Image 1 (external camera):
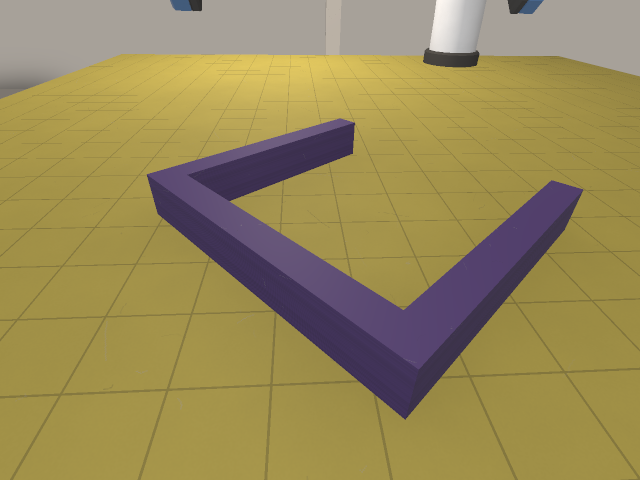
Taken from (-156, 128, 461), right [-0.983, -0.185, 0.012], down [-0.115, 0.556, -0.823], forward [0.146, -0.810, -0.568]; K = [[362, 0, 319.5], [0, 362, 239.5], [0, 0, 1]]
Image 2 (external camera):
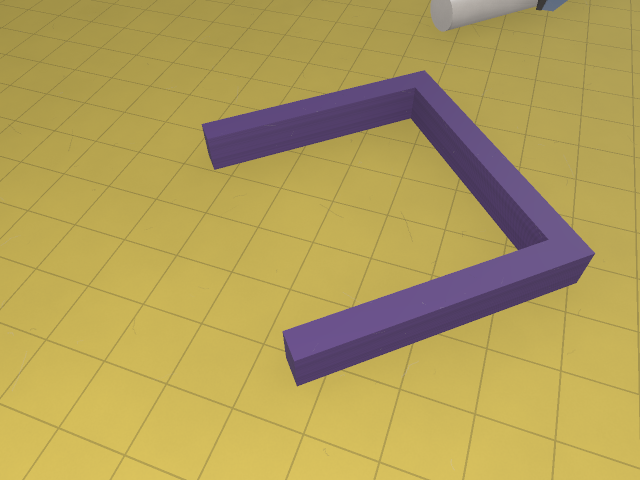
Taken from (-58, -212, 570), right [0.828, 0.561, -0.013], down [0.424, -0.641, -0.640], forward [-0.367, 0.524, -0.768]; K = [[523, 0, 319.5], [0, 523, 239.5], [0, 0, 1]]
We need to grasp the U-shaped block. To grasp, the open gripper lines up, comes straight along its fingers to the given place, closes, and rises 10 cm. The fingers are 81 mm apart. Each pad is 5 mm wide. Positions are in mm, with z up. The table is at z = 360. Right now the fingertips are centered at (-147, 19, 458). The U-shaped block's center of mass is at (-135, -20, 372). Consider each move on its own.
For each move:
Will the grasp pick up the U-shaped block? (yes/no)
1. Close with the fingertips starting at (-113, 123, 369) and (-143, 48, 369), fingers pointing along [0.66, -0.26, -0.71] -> no
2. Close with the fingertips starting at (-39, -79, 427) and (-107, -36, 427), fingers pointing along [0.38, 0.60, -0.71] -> no
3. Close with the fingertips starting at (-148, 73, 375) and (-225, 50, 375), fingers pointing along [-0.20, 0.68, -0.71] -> no
